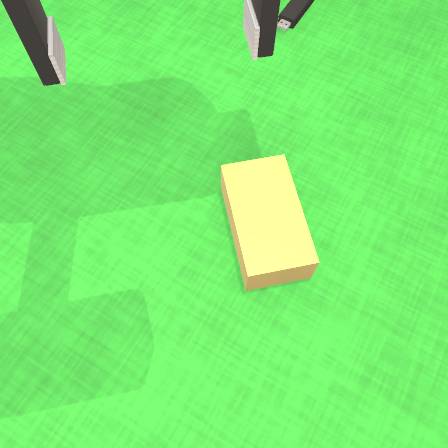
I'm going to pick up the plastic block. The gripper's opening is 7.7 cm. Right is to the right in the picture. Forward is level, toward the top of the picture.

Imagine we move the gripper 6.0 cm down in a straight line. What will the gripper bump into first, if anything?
Nothing
